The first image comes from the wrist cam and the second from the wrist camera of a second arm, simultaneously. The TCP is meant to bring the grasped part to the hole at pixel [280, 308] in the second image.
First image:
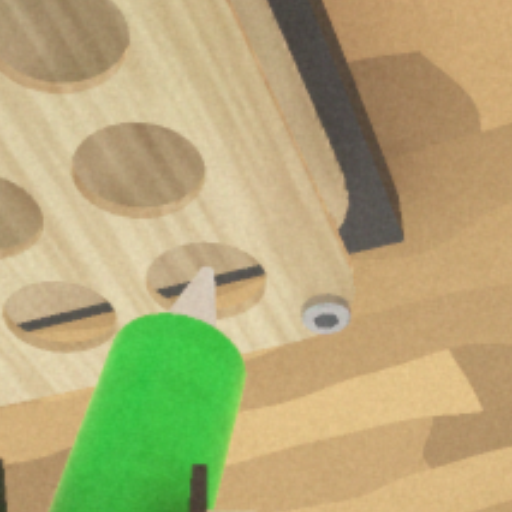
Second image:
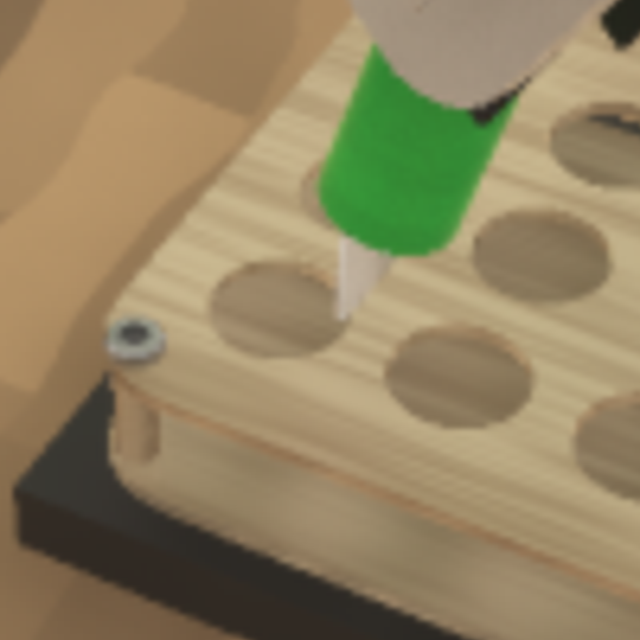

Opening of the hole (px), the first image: (206, 282)
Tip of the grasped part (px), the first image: (207, 272)
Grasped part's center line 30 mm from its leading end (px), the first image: (150, 454)
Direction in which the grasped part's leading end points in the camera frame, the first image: [0.17, -0.63, 0.76]
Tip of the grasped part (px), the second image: (340, 313)
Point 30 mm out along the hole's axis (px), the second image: (284, 93)
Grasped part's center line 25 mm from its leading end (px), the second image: (414, 143)
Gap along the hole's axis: 6.6 mm
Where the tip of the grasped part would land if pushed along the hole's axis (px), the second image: (339, 358)
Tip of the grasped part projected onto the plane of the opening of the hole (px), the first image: (208, 231)

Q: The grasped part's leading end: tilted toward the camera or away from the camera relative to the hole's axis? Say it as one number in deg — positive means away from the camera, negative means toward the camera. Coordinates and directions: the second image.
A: 1.4

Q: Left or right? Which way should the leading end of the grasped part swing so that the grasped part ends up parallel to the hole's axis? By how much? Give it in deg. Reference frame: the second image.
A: Right, 14.9°

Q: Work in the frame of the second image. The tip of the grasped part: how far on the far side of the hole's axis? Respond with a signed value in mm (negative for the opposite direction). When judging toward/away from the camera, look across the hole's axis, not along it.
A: -7.5
